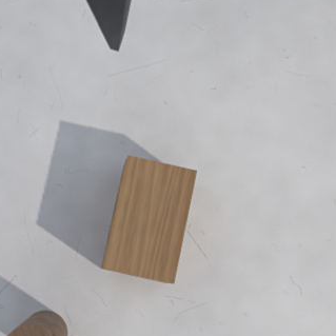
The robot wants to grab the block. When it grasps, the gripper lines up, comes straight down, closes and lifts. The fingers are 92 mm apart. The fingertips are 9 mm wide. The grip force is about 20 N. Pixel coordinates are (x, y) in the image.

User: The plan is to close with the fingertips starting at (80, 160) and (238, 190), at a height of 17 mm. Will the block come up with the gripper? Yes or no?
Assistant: Yes
